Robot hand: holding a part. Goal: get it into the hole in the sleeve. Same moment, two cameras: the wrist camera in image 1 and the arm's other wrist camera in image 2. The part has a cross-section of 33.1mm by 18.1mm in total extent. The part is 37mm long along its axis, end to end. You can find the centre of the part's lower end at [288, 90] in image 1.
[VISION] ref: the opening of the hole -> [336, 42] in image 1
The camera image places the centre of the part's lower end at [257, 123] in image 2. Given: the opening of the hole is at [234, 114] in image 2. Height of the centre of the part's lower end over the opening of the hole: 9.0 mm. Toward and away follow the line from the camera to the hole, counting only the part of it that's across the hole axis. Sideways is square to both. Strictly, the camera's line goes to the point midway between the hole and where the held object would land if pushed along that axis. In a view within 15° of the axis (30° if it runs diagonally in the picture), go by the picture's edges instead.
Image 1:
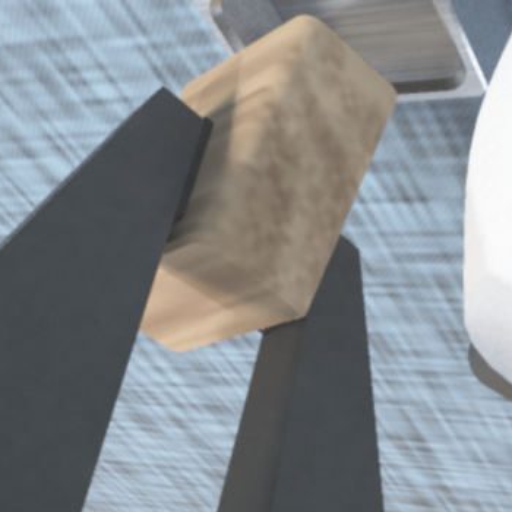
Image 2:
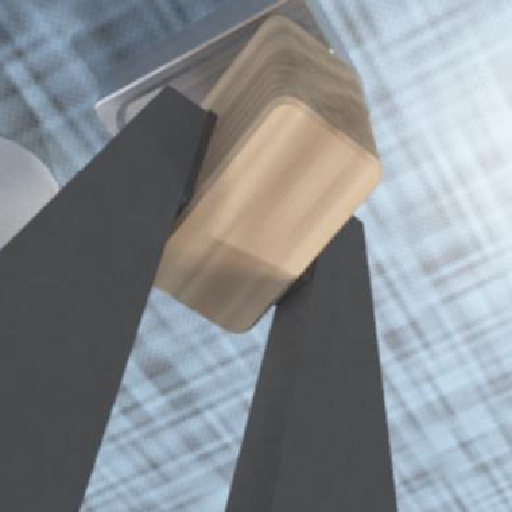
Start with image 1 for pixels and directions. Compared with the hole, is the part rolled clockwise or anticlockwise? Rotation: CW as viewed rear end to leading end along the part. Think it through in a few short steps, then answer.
Across its leading end, its midline runs from [244, 52] to [330, 126]
Matched to the hole, that would run from [260, 47] to [314, 129]
So it's rolled about 22° anticlockwise
Answer: anticlockwise
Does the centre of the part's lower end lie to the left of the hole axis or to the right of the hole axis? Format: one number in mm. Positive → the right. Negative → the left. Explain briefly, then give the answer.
Leading end at [288, 90], hole at [336, 42]
Gap along the axis ≈ 9.0 mm
Pushed straight in, it lands at [310, 45]
Its miss has a component of 22.1 px to the left
Scale that way ≈ 7.02 px/mm
Offset = 22.1 / 7.02 = 3.1 mm
Answer: -3.1
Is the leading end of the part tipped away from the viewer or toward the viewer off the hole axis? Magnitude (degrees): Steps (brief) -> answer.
If it were straight, the part would be seen about 52° from end-on
It's seen about 55° from end-on
Its rear end leans 55 - 52 = 3° away from the viewer, so its leading end points toward the viewer
Answer: 3° toward
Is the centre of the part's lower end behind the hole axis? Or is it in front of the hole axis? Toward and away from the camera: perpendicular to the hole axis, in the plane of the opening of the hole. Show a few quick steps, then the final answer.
Image 1: leading end at [288, 90], hole at [336, 42]
Image 2: leading end at [257, 123], hole at [234, 114]
Let g be the gap along the axis, d the offset away from image 1's camera, and s the offset to the right in image 1
s ≈ -3.1 mm
In image 1 it looks 9.0 mm out along the axis: 0.75 g + 0.66 d + 0.01 s = 9.0
In image 2 it looks 1.2 mm out along the axis: 0.4 g - 0.9 d - 0.19 s = 1.2
Solving: g = 9.1 mm, d = 3.4 mm
Answer: behind
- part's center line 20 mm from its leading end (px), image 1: [235, 200]
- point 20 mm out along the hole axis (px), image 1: [287, 144]
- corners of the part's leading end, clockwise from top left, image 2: [276, 13], [359, 79], [241, 222], [158, 166]
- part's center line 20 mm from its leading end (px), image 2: [259, 173]
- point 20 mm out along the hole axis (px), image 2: [232, 166]
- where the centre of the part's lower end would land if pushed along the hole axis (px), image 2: [257, 101]
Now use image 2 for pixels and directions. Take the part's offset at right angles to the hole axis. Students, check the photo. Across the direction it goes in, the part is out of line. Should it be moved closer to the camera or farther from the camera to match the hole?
Farther
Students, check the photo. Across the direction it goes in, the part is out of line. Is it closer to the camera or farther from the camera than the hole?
Closer
